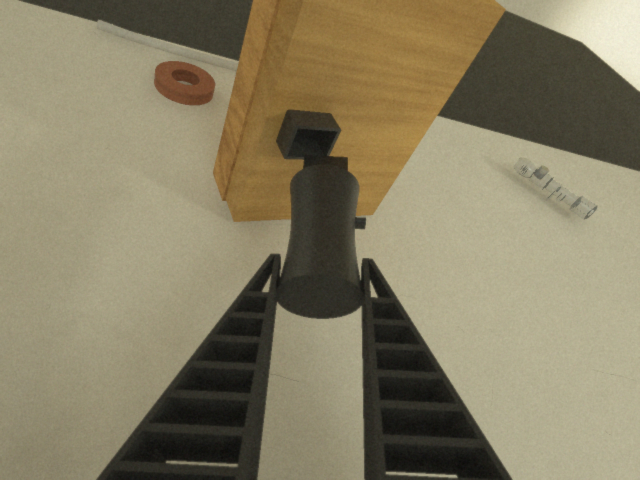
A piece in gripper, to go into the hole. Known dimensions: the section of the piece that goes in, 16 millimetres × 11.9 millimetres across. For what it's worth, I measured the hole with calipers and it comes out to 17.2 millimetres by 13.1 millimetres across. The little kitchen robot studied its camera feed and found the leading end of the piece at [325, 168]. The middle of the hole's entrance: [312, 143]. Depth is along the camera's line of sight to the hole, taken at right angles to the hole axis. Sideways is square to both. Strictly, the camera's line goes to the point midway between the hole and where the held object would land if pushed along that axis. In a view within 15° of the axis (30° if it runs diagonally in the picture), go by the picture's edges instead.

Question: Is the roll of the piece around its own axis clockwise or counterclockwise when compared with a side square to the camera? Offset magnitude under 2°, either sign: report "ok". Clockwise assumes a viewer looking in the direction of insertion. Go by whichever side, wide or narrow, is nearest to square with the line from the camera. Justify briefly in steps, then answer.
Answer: Across its tip, its midline runs from [305, 167] to [345, 169]
Square to the camera, that would run from [305, 167] to [345, 169]
So it's rolled about 0°
So: ok

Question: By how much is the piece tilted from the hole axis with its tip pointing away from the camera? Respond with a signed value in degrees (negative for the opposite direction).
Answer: 17

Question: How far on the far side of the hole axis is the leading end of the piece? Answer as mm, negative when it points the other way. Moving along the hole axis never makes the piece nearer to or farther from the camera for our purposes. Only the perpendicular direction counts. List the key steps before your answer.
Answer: Tip at [325, 168], hole at [312, 143]
Gap along the axis ≈ 10.1 mm
Pushed straight in, it lands at [315, 150]
Its miss has a component of 7.5 px farther from the camera
Scale that way ≈ 1.8 px/mm
Offset = 7.5 / 1.8 = 4.2 mm
So: 4.2

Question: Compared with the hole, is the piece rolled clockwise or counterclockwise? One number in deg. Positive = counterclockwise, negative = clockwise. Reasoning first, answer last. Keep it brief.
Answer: Across its tip, its midline runs from [305, 167] to [345, 169]
Matched to the hole, that would run from [306, 162] to [344, 174]
So it's rolled about 19° counterclockwise
So: 19

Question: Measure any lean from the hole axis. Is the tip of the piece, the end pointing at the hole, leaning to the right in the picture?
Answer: Yes

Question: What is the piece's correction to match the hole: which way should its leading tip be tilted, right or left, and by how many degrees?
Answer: Left, 19 degrees
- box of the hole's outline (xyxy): [287, 128, 337, 157]
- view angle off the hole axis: 47°
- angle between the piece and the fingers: 0°
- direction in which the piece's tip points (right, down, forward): [0.04, -0.73, 0.68]
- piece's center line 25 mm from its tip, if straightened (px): [352, 217]
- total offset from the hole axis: 4.2 mm
